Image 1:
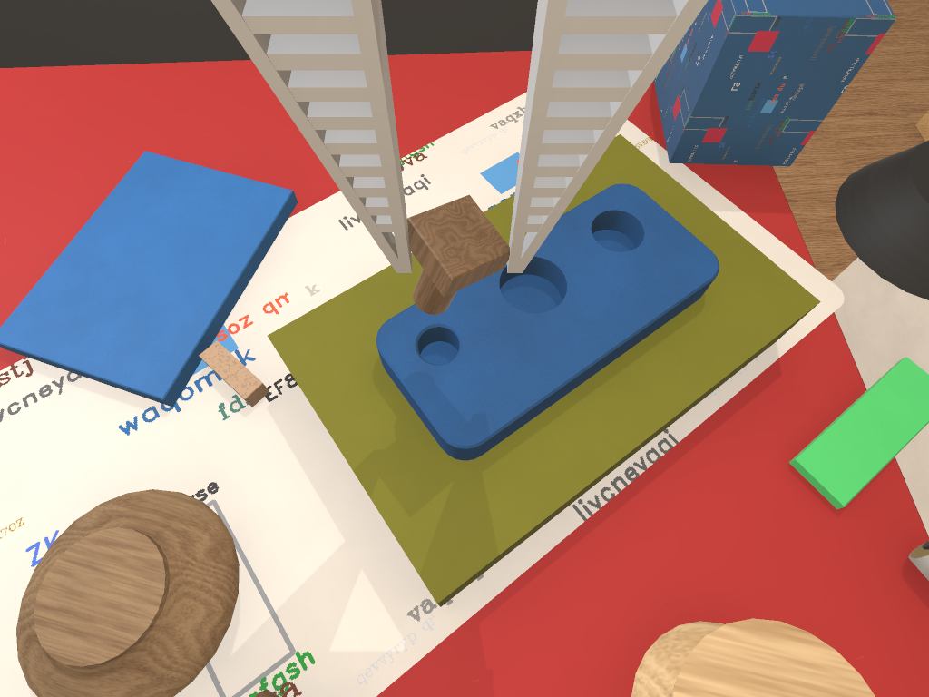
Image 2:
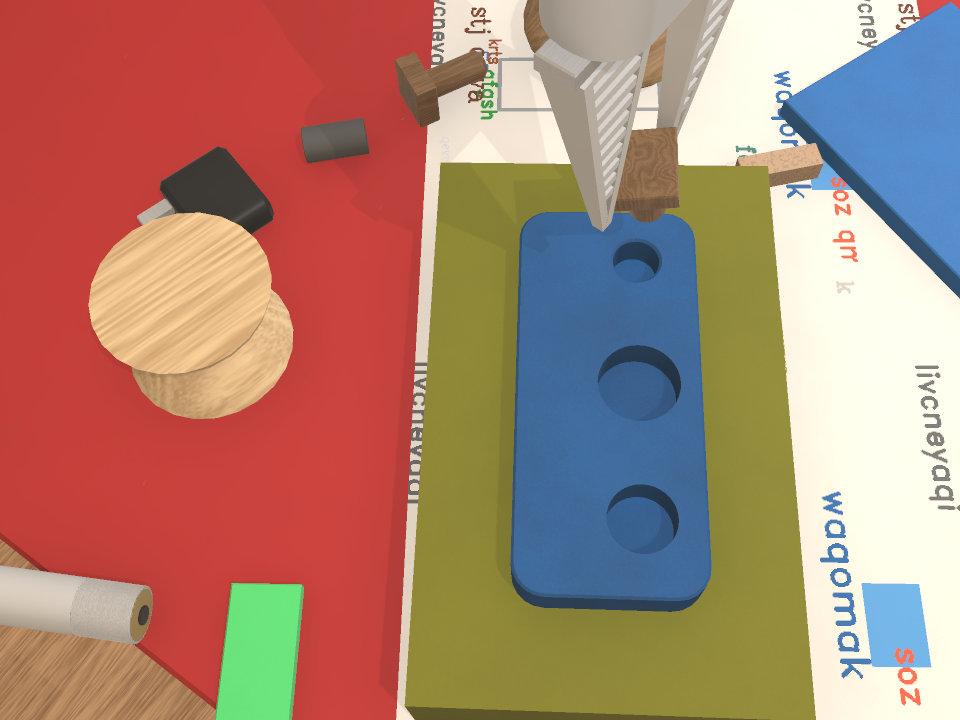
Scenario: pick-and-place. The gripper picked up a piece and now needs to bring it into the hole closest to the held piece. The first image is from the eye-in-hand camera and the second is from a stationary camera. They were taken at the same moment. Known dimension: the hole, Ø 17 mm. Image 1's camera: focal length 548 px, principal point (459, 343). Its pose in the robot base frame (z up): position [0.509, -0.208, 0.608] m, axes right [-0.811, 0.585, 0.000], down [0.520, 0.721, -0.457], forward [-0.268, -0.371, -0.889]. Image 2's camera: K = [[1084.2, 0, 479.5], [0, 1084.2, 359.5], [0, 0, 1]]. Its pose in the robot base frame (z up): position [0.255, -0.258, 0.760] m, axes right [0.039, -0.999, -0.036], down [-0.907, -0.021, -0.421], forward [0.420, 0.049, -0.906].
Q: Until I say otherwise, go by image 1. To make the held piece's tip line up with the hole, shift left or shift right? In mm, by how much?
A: Right, 1.7 mm
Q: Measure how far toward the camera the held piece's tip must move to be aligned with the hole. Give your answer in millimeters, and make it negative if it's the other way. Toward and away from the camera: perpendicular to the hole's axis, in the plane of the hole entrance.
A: -0.2
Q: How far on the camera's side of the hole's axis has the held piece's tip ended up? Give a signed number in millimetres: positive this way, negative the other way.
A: 0.2
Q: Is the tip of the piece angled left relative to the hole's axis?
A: Yes
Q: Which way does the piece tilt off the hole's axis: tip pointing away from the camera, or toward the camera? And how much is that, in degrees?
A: Away, 2.0°
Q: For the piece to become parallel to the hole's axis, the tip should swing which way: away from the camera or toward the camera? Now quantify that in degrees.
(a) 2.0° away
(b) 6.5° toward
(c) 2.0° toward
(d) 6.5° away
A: c
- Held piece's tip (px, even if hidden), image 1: (430, 300)
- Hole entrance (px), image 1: (438, 344)
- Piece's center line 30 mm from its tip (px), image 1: (454, 250)
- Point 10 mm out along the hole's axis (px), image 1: (437, 332)
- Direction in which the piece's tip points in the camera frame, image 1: [-0.28, 0.43, 0.86]
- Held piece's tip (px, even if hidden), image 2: (647, 206)
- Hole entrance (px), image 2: (636, 260)
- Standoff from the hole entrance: 33.8 mm
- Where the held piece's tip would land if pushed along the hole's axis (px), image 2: (638, 256)
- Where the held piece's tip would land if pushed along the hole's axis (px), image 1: (434, 345)
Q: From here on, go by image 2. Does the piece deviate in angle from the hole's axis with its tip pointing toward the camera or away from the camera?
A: Away
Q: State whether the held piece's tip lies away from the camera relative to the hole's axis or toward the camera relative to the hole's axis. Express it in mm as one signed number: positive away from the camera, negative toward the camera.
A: 1.7
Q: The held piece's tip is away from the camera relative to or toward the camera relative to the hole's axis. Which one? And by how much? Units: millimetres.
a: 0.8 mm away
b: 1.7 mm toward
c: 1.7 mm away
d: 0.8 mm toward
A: c
